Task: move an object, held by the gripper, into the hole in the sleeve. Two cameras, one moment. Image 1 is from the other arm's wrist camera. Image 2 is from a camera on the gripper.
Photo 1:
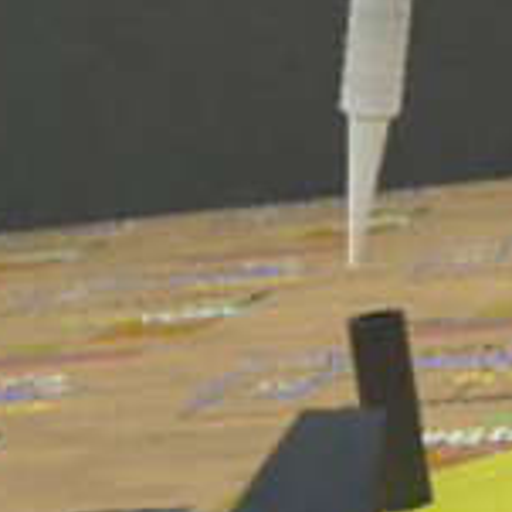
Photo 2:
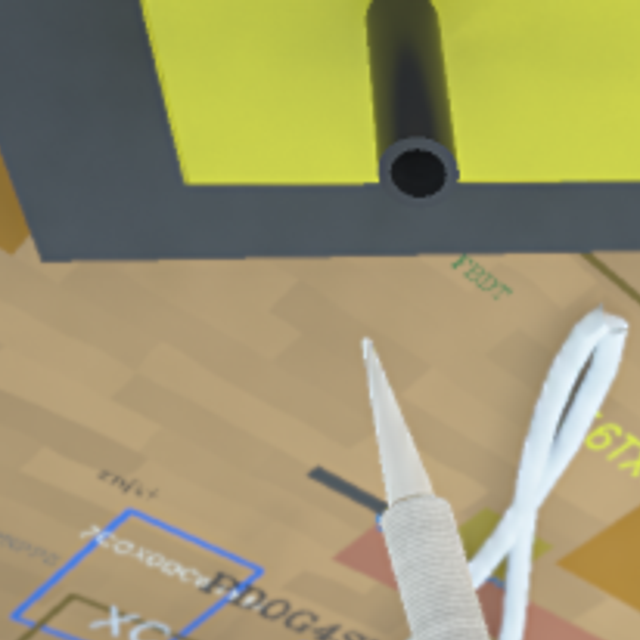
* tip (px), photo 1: [353, 266]
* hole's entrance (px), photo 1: [375, 316]
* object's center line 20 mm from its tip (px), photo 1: [367, 133]
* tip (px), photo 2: [366, 341]
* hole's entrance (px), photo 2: [418, 173]
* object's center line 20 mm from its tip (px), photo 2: [408, 487]
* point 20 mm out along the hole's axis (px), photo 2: [431, 291]
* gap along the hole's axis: 10.9 mm
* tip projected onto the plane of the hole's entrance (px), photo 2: [362, 280]
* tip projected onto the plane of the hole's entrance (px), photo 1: [365, 340]

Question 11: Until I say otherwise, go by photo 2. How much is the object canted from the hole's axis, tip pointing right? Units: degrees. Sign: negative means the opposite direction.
-10

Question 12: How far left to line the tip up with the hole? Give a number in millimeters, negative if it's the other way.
-7.7

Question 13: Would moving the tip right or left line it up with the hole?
right

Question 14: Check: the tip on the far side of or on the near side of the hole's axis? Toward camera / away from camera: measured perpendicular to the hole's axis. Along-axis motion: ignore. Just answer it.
far side

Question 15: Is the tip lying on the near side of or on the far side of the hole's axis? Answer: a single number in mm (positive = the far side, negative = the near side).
15.0

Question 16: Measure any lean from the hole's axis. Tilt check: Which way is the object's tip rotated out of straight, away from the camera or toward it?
The tip is rotated 14° toward the camera.

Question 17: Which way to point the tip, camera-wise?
Away from the camera.
